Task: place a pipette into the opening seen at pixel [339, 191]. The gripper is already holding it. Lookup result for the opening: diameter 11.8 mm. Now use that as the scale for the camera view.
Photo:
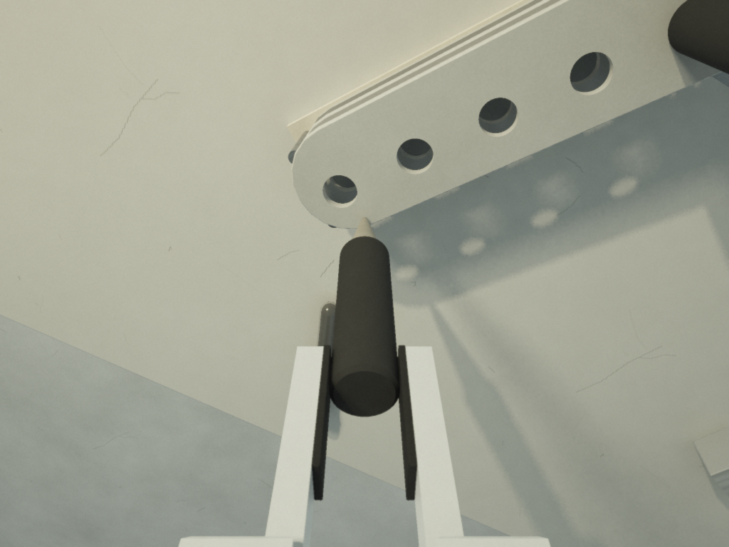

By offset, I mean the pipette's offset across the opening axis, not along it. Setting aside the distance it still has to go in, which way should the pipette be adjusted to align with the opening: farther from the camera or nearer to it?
Nearer
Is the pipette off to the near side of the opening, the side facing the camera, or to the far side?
far
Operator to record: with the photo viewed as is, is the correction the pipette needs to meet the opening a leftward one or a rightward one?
Leftward
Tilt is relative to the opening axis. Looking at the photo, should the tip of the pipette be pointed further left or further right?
It should be pointed further right.
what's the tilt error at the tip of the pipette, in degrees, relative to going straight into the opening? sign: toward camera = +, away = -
-2°
